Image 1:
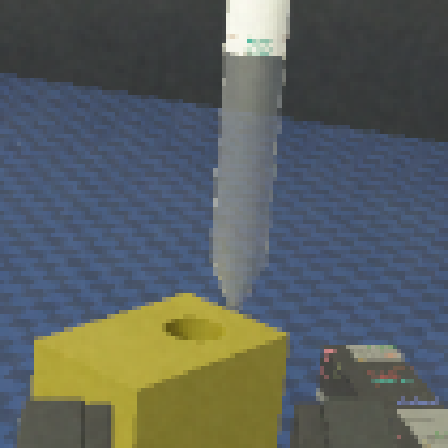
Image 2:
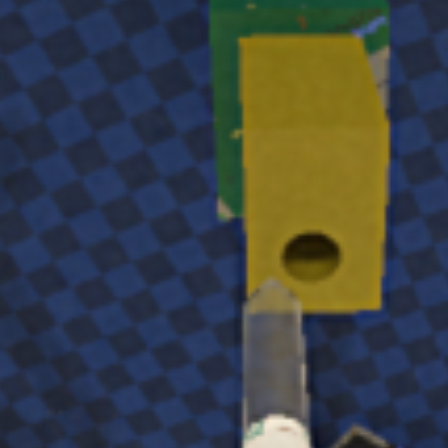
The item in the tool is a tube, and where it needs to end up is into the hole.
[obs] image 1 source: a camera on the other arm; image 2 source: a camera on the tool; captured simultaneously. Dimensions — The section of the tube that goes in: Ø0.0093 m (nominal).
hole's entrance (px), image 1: [194, 329]
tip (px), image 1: [234, 305]
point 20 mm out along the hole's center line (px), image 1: [204, 217]
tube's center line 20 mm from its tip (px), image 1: [243, 191]
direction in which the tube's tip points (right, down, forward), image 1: [-0.04, 0.91, 0.41]
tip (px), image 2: [271, 284]
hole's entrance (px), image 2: [311, 257]
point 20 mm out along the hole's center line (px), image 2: [319, 323]
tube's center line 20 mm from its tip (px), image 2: [273, 350]
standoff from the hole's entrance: 6.4 mm
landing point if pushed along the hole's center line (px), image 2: [270, 264]
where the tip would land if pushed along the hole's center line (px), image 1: [231, 341]
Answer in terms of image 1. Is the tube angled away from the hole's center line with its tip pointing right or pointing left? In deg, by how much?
0.9° right
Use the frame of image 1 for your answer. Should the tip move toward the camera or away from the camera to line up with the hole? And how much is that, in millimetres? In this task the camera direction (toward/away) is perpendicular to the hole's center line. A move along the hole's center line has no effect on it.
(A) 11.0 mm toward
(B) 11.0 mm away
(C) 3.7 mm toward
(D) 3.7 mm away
D
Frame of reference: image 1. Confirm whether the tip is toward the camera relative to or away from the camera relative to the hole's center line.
toward
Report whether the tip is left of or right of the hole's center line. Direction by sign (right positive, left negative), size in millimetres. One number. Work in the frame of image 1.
6.4
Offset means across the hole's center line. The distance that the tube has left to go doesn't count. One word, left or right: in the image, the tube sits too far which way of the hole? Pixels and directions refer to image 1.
right
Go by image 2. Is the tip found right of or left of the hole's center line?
left
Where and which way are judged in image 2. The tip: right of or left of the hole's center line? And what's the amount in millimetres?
7.4 mm left
